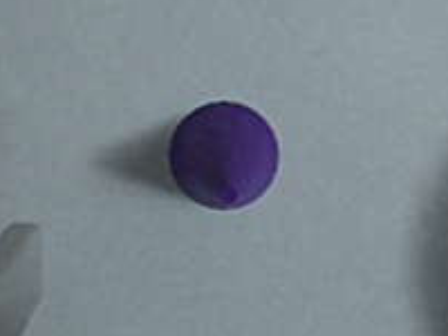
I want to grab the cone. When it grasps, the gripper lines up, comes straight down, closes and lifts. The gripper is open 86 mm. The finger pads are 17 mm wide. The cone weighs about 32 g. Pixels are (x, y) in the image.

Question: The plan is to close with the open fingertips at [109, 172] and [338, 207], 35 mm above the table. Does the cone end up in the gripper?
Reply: Yes
